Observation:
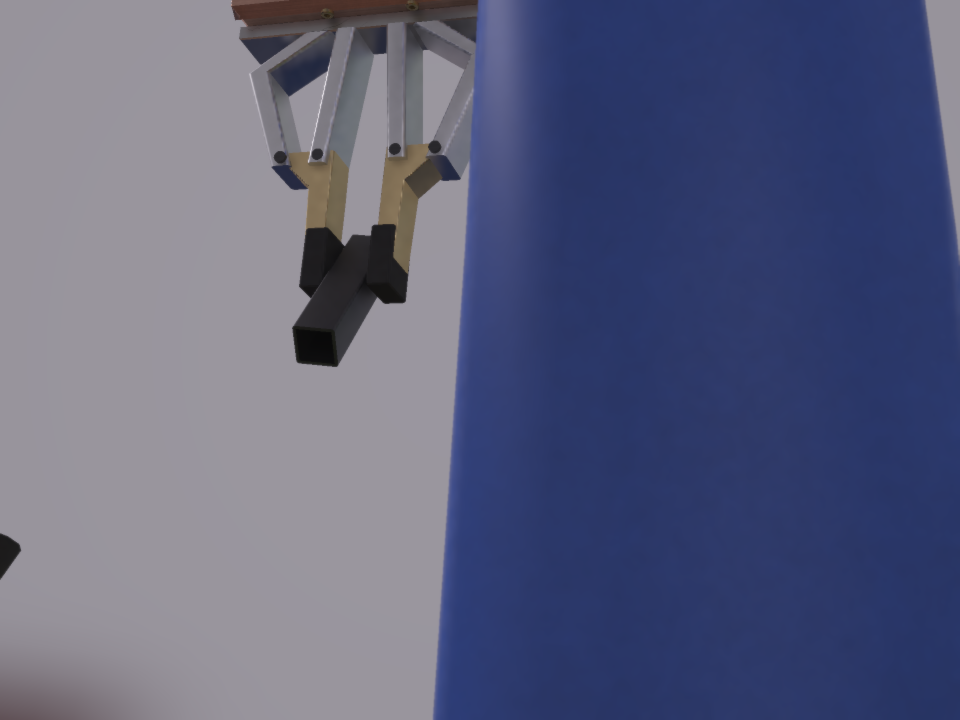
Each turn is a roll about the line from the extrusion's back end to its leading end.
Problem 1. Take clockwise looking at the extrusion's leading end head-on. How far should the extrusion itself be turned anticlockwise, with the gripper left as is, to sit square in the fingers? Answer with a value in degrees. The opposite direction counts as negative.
+8
